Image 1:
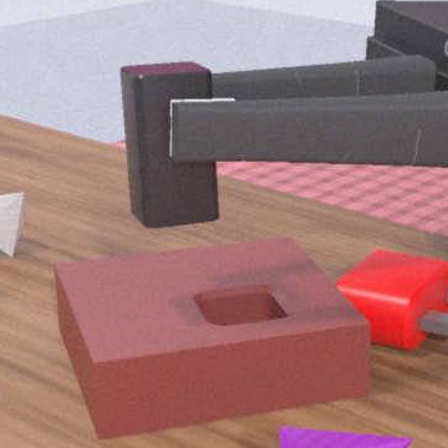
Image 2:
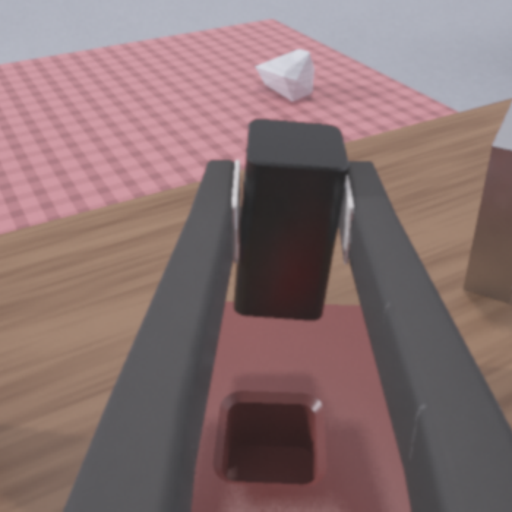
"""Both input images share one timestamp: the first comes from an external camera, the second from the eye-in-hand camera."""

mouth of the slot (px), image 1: [243, 304]
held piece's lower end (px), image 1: [174, 216]
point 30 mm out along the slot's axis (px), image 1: [241, 200]
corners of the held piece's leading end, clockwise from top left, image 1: [130, 211], [200, 203], [220, 220], [147, 229]
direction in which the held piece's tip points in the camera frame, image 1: [0.02, 0.95, 0.30]
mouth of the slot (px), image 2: [270, 435]
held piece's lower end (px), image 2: [277, 289]
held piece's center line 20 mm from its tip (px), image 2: [286, 217]
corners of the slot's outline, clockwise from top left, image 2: [228, 396], [315, 399], [318, 479], [219, 475]
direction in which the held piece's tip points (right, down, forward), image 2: [-0.09, 0.87, 0.49]
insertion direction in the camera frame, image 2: [-0.01, 0.87, 0.49]
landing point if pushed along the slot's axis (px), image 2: [275, 374]
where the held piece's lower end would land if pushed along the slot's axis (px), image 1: [178, 311]
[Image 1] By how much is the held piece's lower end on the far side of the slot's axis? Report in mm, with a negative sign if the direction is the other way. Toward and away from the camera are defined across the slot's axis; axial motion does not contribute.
-3.5
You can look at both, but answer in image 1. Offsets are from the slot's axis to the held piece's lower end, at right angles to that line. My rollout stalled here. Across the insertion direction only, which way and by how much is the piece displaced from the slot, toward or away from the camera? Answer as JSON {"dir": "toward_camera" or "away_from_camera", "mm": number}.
{"dir": "toward_camera", "mm": 3.5}
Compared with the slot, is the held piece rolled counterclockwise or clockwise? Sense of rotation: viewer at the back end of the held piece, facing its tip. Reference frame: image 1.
counterclockwise
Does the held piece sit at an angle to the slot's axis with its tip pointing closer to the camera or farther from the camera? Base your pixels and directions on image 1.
closer
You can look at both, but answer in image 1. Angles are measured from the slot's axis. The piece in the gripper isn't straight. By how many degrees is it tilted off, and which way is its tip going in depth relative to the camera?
4.5°, tip toward the camera
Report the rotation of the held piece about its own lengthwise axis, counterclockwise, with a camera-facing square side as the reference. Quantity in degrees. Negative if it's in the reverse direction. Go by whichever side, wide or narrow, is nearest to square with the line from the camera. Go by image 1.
+13.5
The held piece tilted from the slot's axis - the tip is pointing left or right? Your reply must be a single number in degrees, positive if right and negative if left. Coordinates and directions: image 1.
+1.4
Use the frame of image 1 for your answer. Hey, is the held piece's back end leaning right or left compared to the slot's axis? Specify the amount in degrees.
1.4° left
